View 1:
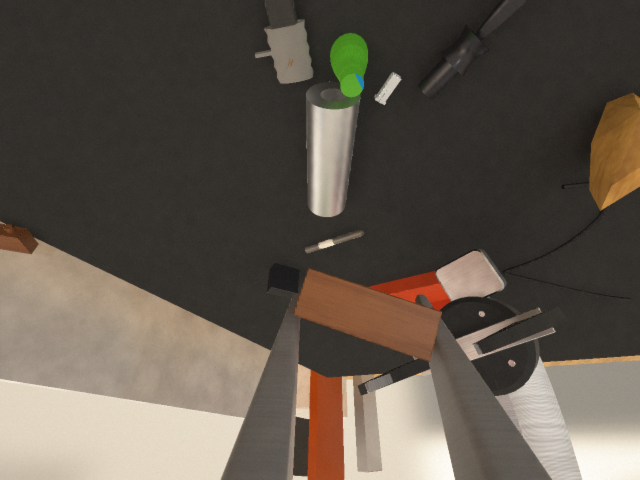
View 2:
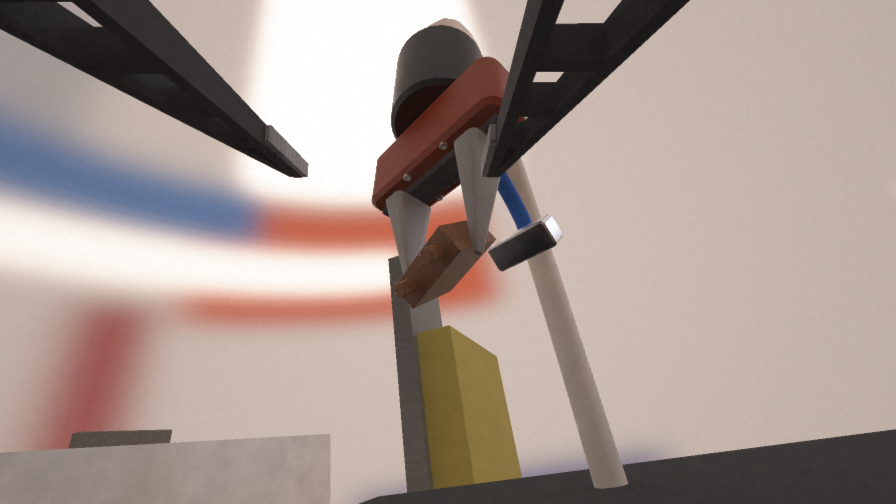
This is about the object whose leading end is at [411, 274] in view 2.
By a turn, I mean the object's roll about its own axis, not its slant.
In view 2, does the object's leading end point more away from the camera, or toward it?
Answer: Toward
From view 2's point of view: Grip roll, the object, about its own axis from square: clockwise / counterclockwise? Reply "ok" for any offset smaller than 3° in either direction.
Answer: Counterclockwise
